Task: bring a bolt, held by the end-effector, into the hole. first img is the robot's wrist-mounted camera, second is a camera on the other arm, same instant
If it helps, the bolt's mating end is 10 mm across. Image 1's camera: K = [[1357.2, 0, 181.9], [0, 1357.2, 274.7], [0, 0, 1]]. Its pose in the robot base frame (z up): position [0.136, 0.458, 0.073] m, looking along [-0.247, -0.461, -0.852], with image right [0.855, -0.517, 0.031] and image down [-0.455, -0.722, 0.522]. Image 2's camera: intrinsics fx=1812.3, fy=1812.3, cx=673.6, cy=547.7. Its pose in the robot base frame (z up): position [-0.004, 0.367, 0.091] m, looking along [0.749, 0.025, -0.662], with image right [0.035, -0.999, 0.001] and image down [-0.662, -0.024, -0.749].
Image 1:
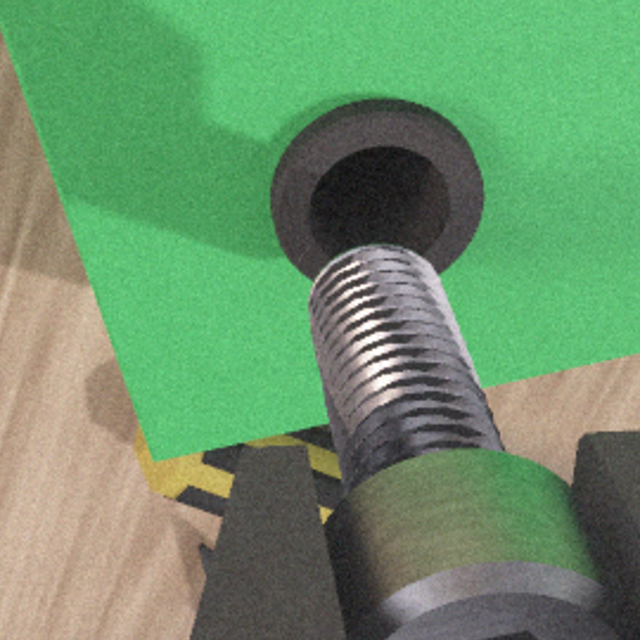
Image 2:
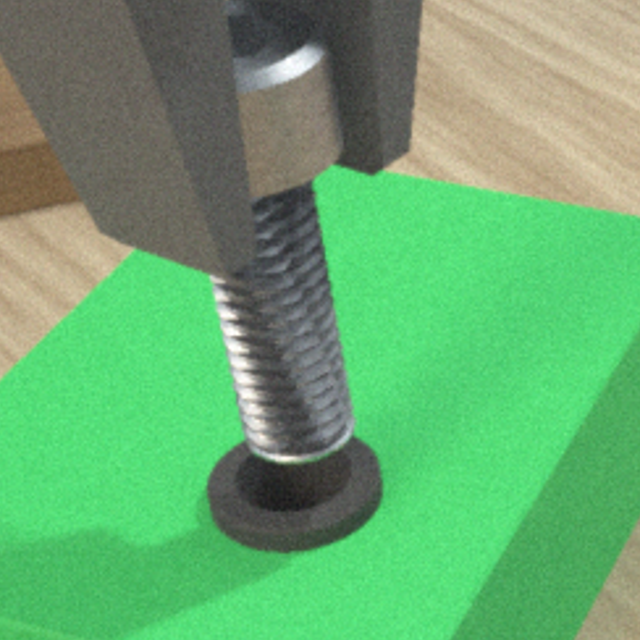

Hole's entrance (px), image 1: [379, 210]
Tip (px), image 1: [373, 299]
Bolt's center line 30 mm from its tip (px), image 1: [459, 589]
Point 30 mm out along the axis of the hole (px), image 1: [461, 464]
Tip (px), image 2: [300, 432]
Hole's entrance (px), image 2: [293, 474]
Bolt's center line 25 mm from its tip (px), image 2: [252, 183]
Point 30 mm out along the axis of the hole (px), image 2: [243, 191]
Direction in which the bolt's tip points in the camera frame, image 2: [0.02, 0.76, 0.65]
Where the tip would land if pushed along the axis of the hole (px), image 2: [311, 494]
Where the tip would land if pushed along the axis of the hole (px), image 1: [359, 248]
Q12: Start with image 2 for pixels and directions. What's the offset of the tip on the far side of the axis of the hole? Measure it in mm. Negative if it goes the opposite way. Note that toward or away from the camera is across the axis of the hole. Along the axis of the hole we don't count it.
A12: -3
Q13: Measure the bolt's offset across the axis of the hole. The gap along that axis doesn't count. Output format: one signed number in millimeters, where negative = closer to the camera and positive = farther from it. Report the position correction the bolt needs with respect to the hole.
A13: 3
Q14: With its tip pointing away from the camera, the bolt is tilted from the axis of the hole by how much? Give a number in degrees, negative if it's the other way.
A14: -1
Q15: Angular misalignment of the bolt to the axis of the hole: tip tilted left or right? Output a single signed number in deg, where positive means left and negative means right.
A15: -1
